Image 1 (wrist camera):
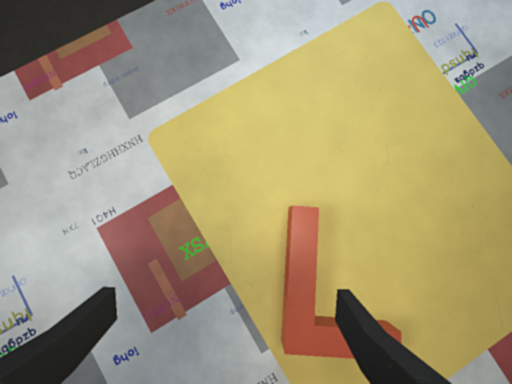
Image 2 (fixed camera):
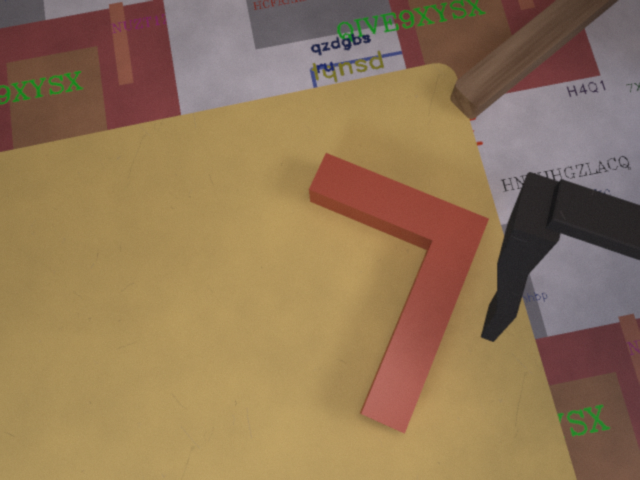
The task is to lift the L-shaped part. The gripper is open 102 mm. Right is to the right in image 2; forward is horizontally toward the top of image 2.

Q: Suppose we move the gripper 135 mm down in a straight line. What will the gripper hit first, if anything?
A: Nothing
